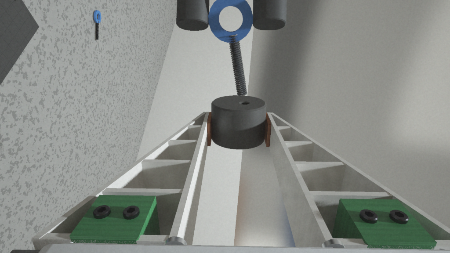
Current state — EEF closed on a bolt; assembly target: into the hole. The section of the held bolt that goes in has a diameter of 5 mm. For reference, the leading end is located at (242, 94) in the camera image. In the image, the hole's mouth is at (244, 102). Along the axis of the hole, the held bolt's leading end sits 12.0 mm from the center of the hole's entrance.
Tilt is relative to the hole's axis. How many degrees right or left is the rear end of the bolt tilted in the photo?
9.9° left.
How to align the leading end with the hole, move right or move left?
Right
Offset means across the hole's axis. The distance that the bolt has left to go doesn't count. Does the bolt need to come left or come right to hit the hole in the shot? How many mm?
Right, 1.3 mm
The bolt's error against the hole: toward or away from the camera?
Toward
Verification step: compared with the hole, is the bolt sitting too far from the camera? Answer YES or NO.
NO
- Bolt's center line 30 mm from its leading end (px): (232, 28)
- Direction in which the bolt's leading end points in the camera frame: [0.17, 0.88, 0.44]
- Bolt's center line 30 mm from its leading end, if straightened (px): (244, 27)
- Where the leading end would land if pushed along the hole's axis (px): (241, 118)
